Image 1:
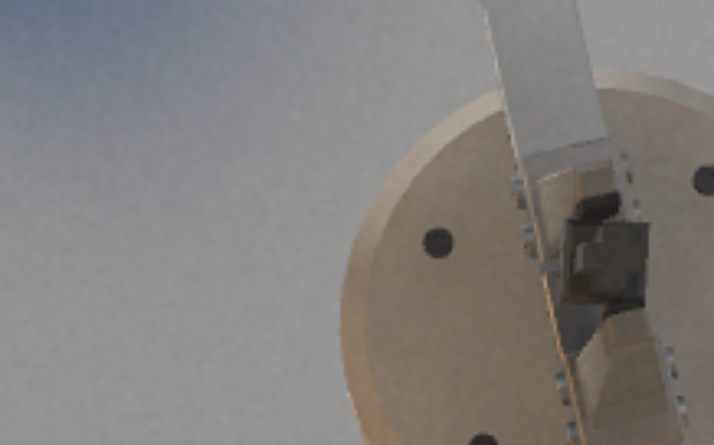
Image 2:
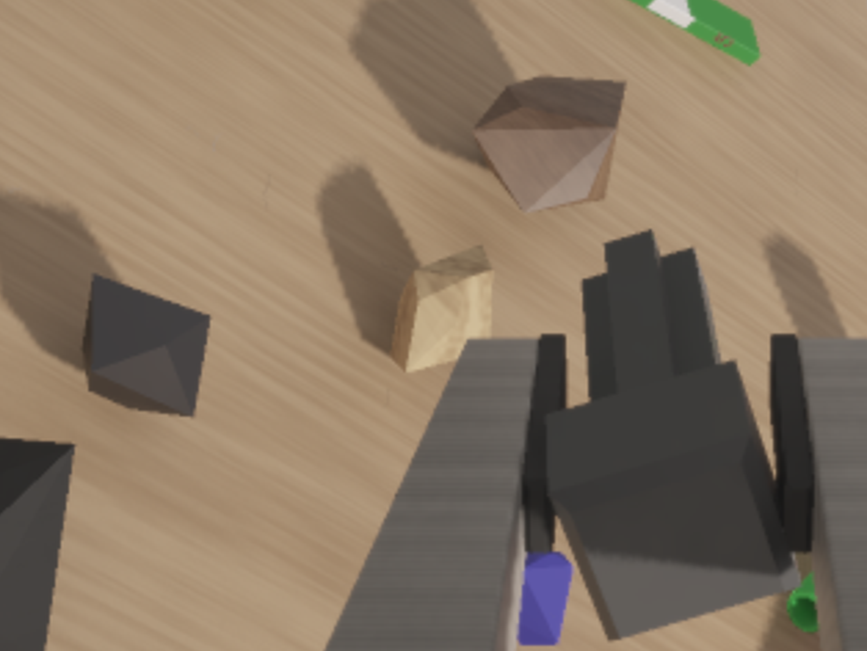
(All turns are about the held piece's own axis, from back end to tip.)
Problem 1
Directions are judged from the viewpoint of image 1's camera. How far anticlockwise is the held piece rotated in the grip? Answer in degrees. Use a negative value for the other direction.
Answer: -15.9

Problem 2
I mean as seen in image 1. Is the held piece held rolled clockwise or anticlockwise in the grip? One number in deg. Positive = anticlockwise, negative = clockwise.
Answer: -15.9

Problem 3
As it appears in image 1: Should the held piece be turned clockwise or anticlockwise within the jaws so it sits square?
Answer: Anticlockwise

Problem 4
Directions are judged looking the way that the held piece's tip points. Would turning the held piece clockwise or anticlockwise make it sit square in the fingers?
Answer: Clockwise
